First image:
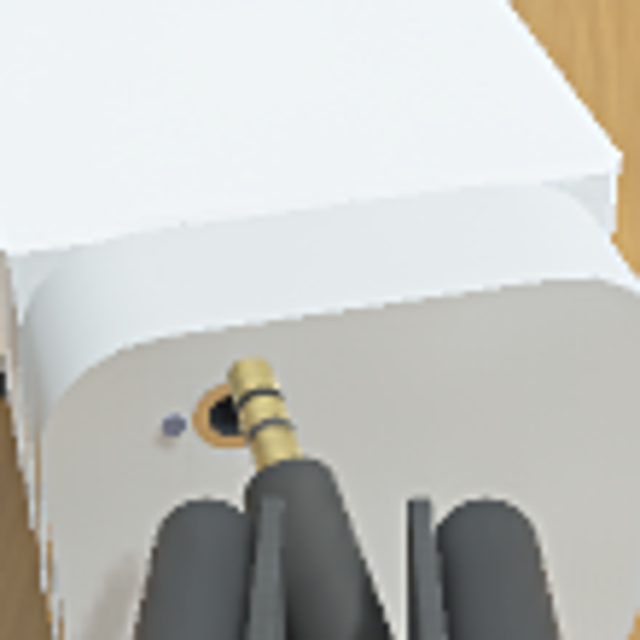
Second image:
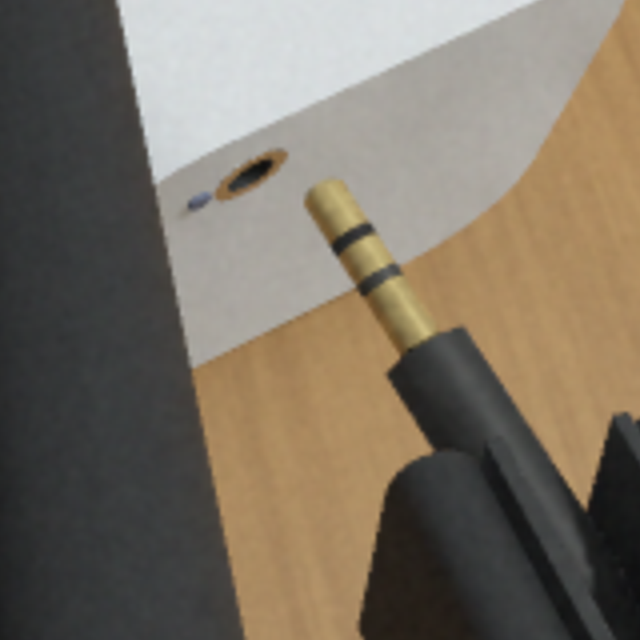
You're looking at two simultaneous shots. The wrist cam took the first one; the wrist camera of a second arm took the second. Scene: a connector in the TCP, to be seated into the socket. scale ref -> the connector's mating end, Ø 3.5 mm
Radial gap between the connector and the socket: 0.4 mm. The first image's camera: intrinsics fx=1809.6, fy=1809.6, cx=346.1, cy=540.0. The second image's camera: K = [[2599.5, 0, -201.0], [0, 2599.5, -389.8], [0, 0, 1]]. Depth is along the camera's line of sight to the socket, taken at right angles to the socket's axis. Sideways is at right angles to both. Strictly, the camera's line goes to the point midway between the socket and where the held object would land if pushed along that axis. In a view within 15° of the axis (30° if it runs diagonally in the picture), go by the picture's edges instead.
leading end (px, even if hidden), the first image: (248, 370)
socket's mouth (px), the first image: (233, 414)
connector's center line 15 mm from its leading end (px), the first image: (293, 503)
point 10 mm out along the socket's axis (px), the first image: (259, 490)
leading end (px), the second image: (319, 186)
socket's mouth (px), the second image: (250, 174)
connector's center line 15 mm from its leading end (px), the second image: (433, 364)
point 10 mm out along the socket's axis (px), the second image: (322, 282)
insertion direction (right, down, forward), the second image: [-0.45, -0.71, 0.54]
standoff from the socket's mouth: 6.0 mm
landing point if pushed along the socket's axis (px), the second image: (275, 121)
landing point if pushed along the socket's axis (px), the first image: (232, 326)

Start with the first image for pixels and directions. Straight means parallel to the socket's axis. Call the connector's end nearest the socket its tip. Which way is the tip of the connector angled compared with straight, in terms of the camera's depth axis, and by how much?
Toward the camera, 3°

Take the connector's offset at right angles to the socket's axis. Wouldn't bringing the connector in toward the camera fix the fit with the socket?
No

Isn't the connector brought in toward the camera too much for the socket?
Yes
